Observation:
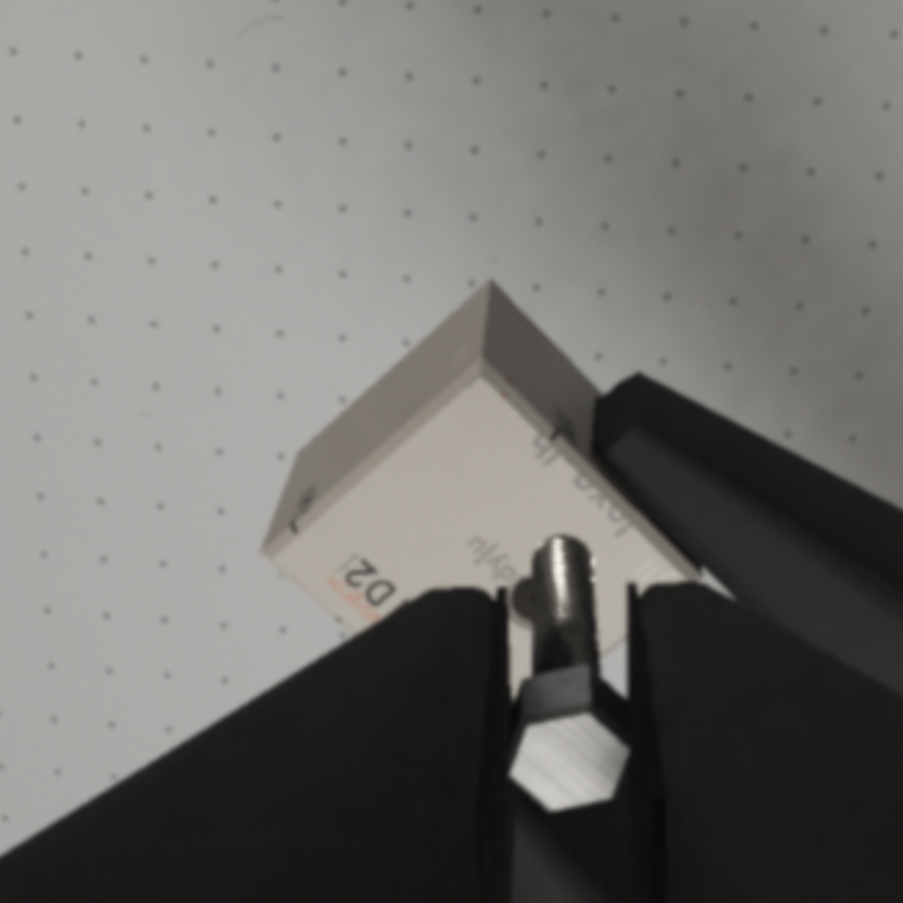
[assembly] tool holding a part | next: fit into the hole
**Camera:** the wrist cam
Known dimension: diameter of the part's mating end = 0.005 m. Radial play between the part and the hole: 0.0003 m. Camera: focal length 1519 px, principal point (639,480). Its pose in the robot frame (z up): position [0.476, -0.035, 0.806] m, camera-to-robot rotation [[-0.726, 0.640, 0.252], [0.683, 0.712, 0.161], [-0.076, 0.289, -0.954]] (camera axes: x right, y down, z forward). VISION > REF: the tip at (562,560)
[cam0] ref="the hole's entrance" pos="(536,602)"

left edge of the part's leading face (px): (531,560)
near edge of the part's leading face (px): (562,533)
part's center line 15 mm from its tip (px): (566,662)
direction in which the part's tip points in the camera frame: [-0.06, -0.44, 0.90]
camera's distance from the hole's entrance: 15.8 cm
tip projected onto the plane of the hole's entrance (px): (560,420)
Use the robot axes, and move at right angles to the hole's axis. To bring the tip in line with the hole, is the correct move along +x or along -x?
+x
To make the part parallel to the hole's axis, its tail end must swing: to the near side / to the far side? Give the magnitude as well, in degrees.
1° to the near side
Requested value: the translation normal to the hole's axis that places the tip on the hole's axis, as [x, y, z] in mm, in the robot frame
[16.0, 12.6, -2.4]
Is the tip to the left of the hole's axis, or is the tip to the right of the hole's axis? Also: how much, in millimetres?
2.3 mm right
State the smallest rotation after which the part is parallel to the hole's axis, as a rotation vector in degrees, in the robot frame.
[1, 0, 0]
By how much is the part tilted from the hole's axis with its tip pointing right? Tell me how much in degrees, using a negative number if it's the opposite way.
-1
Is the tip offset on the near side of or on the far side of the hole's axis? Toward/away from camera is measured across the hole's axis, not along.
near side
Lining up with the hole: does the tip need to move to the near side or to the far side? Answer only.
far side
